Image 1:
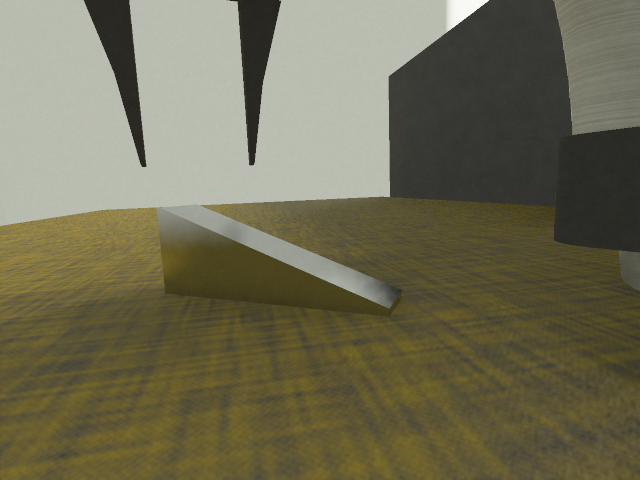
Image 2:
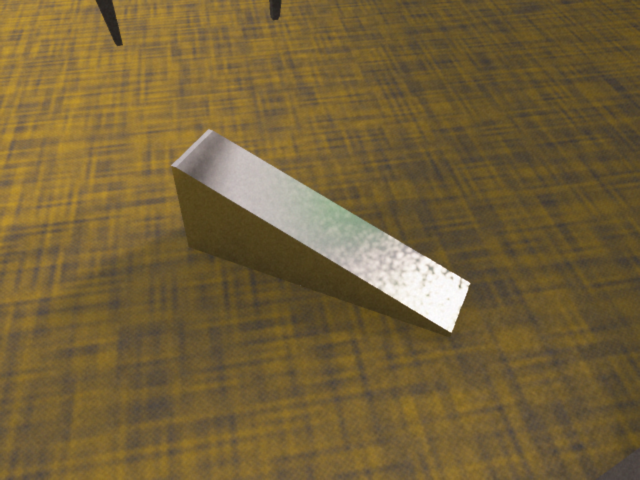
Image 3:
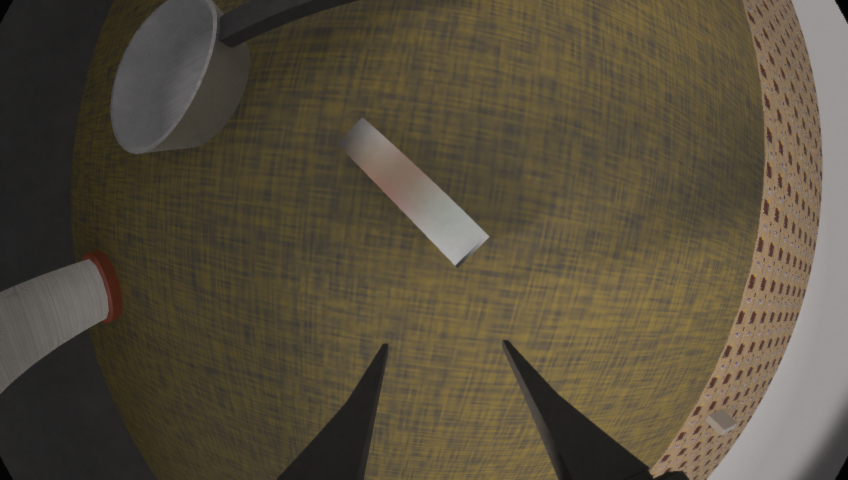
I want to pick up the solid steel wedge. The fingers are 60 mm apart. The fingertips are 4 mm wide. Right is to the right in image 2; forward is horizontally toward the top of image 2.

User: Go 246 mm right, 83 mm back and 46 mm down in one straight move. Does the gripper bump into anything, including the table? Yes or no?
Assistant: Yes
